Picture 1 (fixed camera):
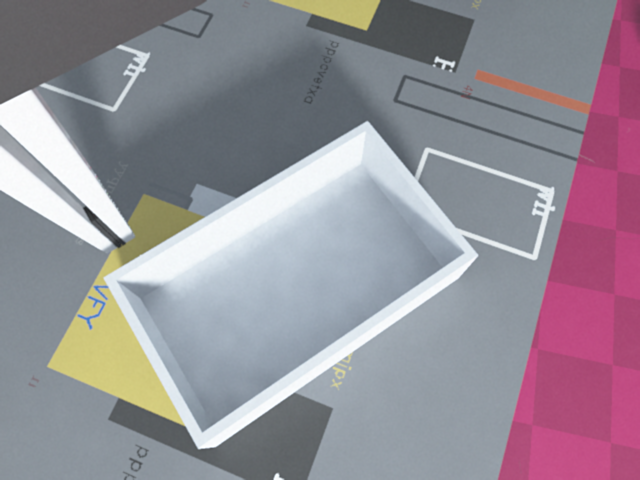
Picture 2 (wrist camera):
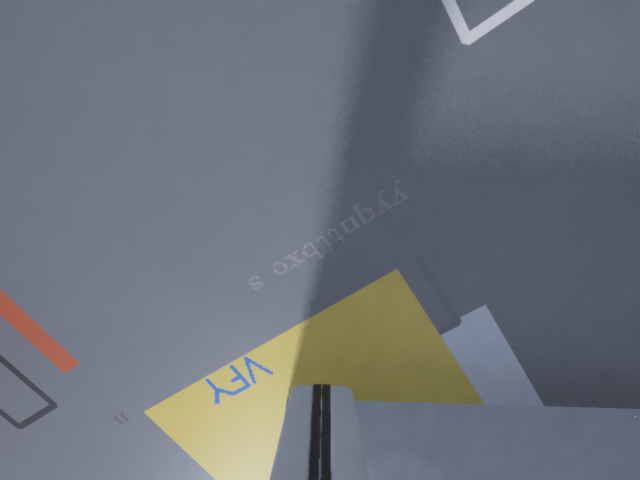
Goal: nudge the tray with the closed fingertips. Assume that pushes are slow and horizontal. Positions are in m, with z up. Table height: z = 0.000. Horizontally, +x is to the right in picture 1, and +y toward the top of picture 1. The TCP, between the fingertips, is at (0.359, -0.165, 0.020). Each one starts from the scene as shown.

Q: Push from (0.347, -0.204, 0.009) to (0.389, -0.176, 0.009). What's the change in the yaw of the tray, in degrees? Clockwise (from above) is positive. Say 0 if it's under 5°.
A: 11

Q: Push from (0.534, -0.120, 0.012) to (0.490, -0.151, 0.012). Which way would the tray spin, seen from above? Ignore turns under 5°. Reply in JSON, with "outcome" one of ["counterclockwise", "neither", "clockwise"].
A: {"outcome": "neither"}
